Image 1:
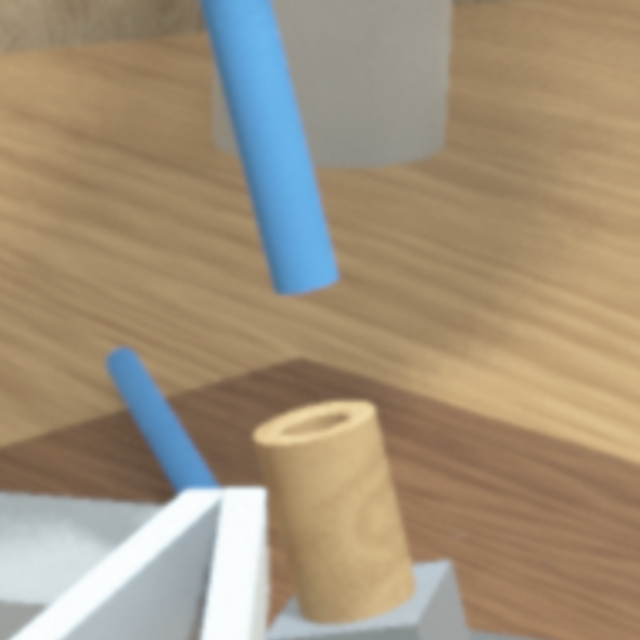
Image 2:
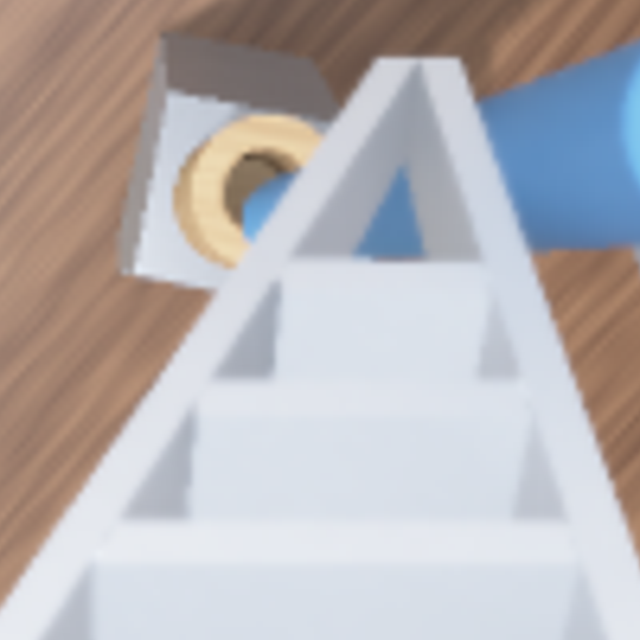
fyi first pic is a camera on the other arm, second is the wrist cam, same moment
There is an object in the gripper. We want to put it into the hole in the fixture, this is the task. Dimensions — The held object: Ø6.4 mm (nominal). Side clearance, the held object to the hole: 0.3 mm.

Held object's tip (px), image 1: (306, 284)
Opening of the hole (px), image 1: (314, 422)
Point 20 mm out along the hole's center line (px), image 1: (265, 226)
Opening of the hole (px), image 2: (268, 192)
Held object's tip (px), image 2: (286, 221)
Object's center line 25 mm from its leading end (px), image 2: (341, 209)
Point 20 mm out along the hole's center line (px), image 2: (302, 182)
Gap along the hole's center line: 14 mm
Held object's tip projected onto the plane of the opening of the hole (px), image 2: (264, 225)
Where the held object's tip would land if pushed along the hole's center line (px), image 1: (339, 418)
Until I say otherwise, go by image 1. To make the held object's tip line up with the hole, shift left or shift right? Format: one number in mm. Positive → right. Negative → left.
-2
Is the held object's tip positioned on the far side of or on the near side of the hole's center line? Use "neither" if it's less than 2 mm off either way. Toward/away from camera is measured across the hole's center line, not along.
neither
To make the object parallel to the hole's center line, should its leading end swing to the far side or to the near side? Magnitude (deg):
0°
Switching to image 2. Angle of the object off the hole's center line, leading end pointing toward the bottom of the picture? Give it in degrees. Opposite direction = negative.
0
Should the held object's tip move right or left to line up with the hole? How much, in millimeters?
0 mm
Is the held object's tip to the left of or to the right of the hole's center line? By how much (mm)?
0 mm
